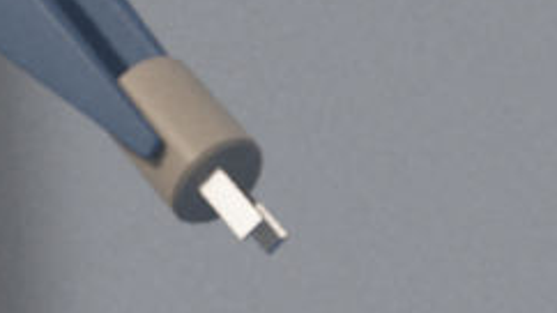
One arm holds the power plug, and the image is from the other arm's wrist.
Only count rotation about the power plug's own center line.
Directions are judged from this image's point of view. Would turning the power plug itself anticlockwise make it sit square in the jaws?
Yes

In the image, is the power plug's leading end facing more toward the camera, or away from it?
Toward
